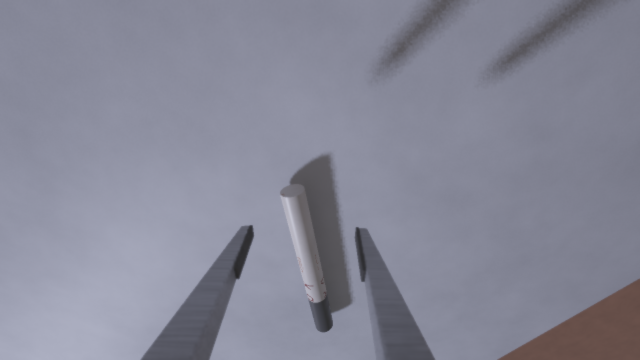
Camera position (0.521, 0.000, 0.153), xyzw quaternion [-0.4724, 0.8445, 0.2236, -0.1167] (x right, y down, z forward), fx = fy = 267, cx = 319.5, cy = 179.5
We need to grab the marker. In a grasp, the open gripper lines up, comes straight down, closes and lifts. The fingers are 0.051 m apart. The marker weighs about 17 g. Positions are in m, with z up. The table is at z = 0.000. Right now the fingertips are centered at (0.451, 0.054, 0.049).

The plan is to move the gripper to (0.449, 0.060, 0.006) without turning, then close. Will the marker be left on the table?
No
